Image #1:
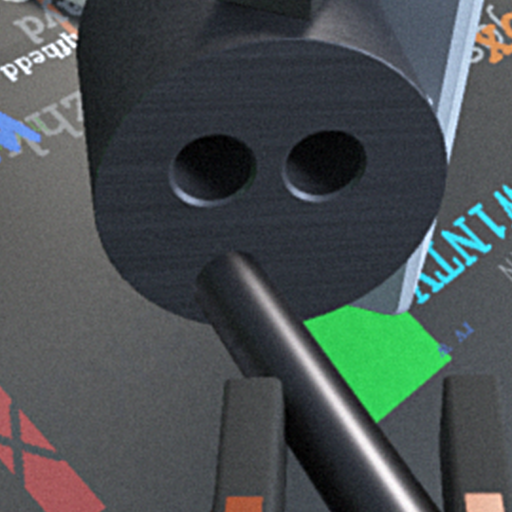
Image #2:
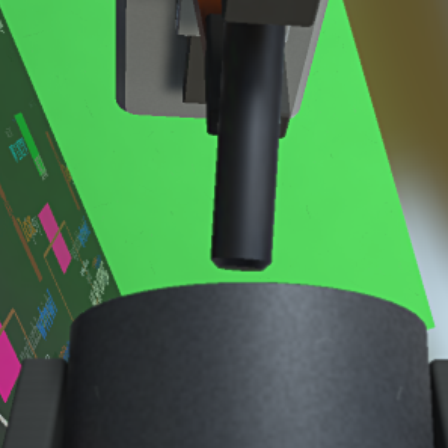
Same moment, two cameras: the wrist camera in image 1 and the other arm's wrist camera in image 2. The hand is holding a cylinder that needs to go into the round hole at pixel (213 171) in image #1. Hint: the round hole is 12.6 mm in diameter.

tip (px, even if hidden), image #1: x=224, y=277
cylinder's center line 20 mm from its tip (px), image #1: x=280, y=359
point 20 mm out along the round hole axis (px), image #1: x=233, y=254
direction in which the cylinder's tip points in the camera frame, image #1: [-0.46, -0.63, 0.63]
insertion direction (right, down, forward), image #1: [-0.22, -0.71, 0.67]
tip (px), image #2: x=240, y=269
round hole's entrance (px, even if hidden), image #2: x=283, y=353
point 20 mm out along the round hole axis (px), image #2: x=282, y=248
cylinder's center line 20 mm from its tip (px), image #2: x=247, y=160
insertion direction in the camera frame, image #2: [0.00, 0.97, -0.26]
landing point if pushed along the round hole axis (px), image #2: x=240, y=354
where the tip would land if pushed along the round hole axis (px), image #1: x=209, y=211

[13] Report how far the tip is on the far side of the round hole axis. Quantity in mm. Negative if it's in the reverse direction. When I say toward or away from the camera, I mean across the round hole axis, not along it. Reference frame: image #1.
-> 7.5

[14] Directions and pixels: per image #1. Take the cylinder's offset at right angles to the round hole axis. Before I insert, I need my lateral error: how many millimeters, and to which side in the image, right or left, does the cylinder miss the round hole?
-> 2.0 mm, left

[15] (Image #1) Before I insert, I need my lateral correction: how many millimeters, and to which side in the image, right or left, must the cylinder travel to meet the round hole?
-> 2.0 mm, right

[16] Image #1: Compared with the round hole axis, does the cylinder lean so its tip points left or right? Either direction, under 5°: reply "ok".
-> left

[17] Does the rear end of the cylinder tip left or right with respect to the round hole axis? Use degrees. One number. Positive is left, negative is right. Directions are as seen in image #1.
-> -15

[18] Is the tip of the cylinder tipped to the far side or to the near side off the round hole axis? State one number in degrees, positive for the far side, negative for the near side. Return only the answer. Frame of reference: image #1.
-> 0
